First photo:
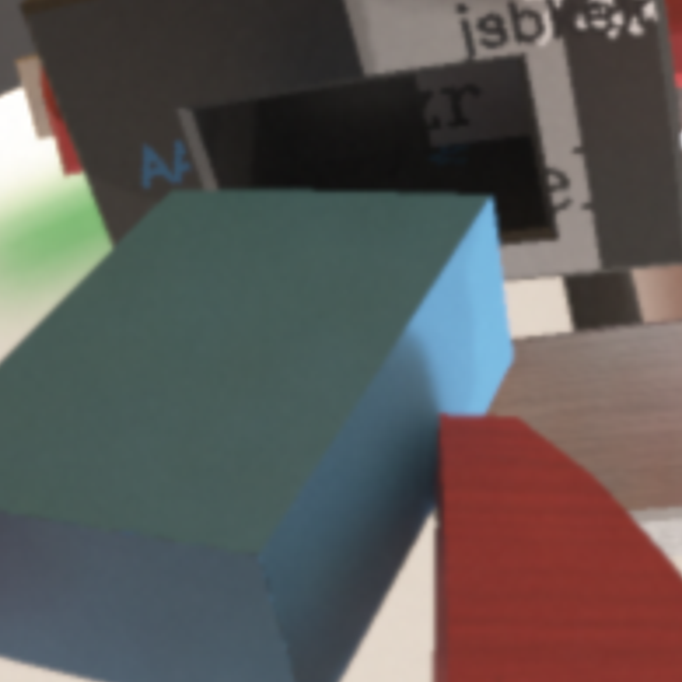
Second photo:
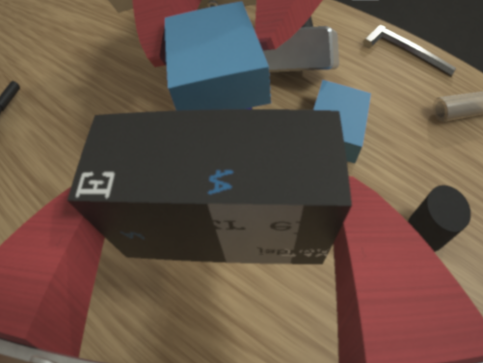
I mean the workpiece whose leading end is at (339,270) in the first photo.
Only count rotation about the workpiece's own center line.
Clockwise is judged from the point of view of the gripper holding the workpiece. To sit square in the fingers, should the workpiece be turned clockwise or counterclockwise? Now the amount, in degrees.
12° clockwise
